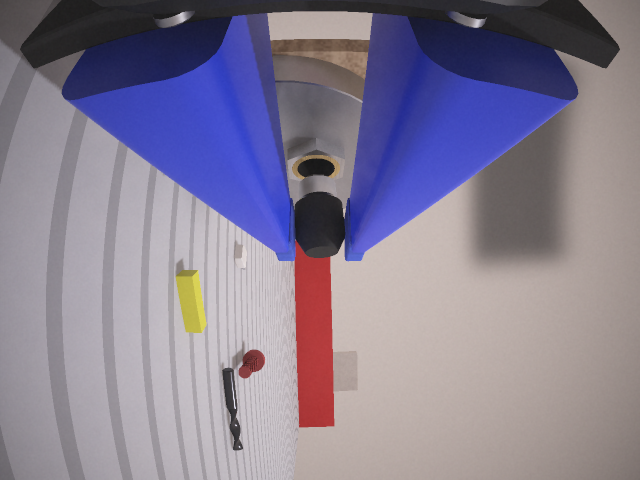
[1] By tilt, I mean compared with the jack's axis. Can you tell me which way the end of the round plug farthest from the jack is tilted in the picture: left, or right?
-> Right
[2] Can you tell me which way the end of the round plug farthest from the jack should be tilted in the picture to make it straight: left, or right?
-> Left
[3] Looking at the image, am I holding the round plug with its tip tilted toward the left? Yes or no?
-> Yes
